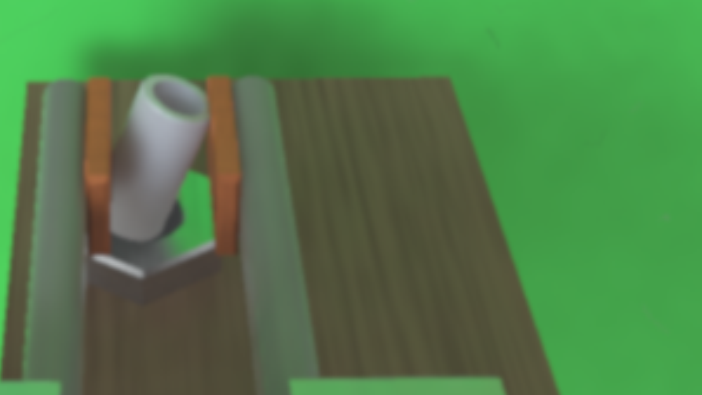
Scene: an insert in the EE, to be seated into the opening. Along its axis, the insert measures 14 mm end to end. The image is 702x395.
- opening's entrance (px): (141, 208)
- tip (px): (126, 213)
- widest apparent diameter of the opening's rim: 84 px
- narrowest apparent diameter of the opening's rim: 58 px
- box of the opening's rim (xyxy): [99, 180, 183, 238]
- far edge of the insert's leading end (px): (125, 189)
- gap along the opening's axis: 1 mm
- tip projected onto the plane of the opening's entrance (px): (127, 225)

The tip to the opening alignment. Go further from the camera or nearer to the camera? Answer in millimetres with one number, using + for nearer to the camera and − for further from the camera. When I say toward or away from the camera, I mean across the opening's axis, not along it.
-2

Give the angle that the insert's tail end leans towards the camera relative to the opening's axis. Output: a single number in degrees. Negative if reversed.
-4

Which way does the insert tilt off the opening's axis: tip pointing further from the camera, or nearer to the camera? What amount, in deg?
nearer, 4°

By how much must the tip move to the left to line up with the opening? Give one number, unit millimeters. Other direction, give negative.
-1

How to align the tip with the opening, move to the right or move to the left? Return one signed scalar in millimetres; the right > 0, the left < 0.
1

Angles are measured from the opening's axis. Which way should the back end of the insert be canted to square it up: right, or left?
It should be canted left.

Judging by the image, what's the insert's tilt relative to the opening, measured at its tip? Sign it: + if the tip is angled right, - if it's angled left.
-21°
